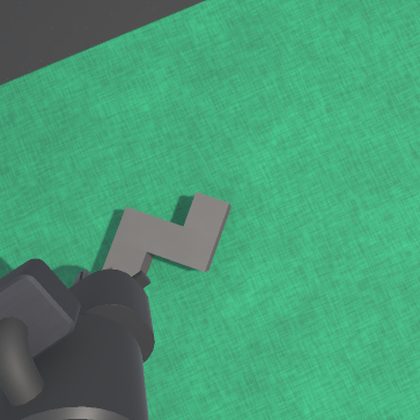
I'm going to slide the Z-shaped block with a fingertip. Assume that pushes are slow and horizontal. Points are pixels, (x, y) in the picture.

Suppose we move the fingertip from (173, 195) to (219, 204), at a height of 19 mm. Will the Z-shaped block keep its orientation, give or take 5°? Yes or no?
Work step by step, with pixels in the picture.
In the picture, it goes mostly right.
The center of mass is at (168, 239).
The push's line passes above the center of mass.
Pushing right, above the center of mass, turns it clockwise.
Answer: No
